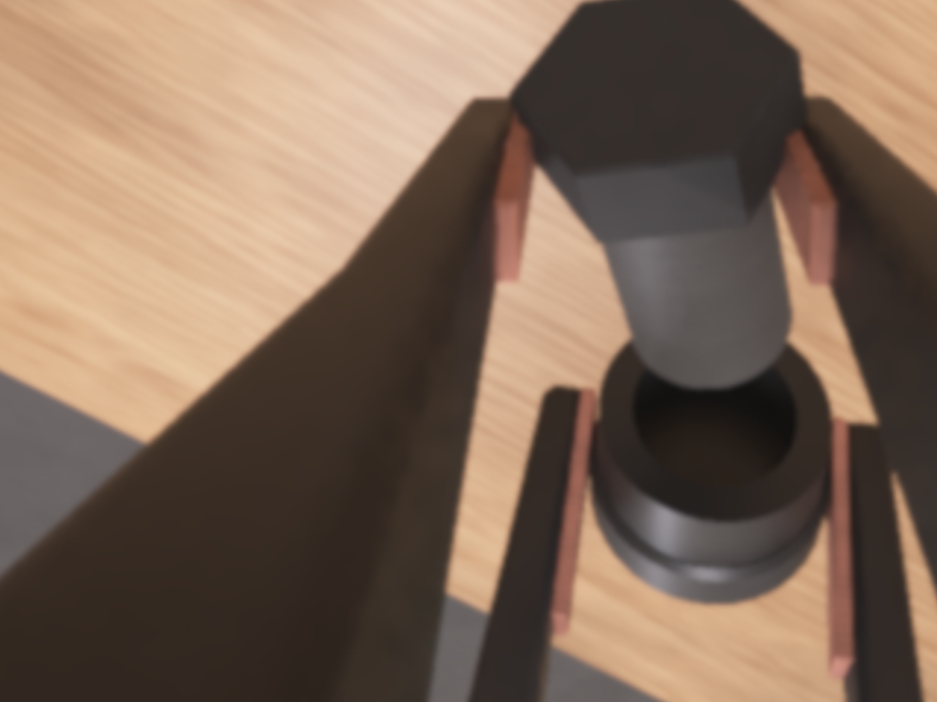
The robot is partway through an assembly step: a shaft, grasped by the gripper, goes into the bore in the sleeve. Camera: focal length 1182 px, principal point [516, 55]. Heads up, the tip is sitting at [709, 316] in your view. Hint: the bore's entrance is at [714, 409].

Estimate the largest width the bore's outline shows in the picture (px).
168 px
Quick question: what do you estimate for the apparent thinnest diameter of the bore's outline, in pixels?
144 px
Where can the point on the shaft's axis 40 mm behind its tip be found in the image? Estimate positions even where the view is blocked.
[657, 103]
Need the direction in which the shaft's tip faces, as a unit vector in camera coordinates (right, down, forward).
[0.25, 0.72, 0.65]
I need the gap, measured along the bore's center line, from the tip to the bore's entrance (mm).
21.8 mm
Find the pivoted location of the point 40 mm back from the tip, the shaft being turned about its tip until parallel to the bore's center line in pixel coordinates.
[731, 100]
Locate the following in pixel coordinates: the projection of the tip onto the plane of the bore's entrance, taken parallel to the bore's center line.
[700, 404]
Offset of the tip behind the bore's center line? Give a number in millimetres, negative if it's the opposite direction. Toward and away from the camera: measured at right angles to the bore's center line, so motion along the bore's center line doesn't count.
0.5
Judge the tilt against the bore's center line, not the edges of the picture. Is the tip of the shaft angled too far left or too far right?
Too far right
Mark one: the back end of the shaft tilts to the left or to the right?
left
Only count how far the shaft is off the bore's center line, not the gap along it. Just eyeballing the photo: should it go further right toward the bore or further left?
It should go further right.
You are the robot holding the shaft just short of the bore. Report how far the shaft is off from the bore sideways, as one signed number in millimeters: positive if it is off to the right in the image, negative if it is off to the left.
-2.0 mm
